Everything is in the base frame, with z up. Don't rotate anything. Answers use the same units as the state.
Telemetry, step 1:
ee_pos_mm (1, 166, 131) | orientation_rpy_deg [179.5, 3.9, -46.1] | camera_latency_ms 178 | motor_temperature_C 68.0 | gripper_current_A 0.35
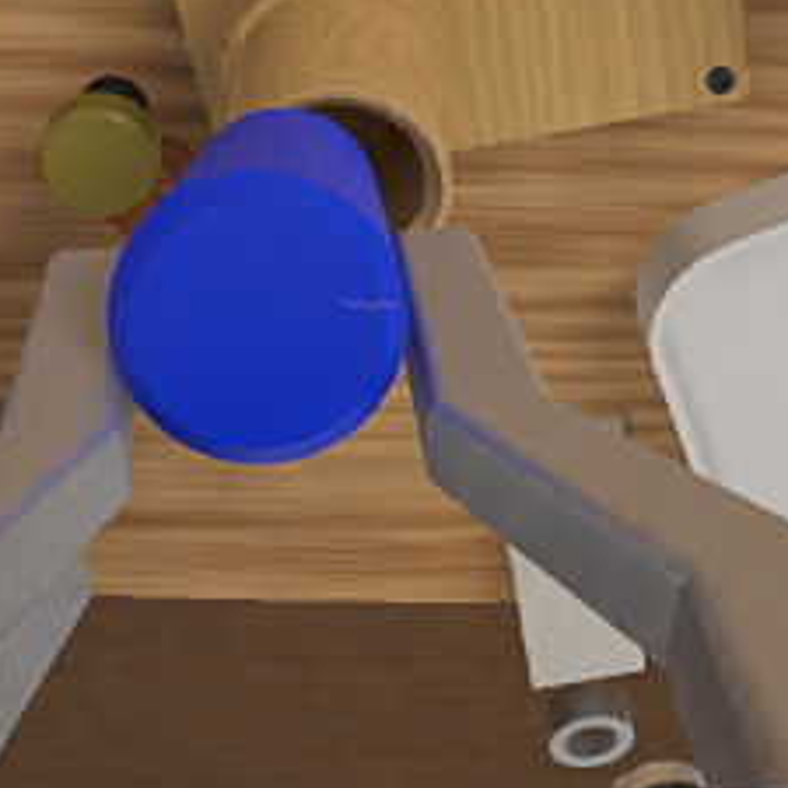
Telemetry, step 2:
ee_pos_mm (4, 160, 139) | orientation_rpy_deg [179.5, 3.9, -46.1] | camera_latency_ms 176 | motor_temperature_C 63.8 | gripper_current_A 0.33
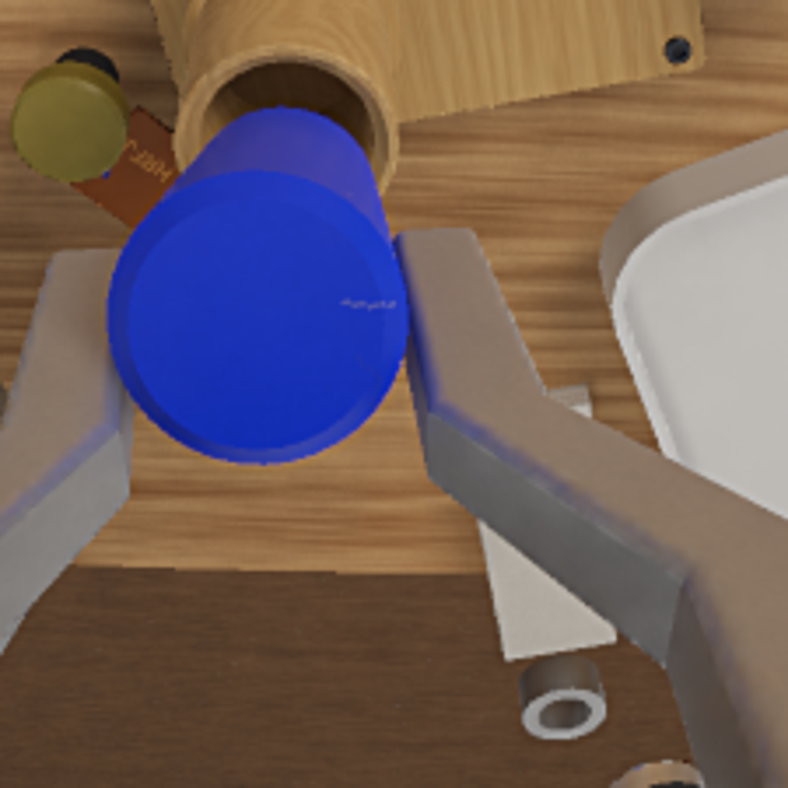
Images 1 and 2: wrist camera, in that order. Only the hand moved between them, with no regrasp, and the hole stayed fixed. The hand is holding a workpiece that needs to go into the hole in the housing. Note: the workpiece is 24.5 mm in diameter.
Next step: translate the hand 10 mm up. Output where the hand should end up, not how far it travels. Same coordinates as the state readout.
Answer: (4, 160, 149)
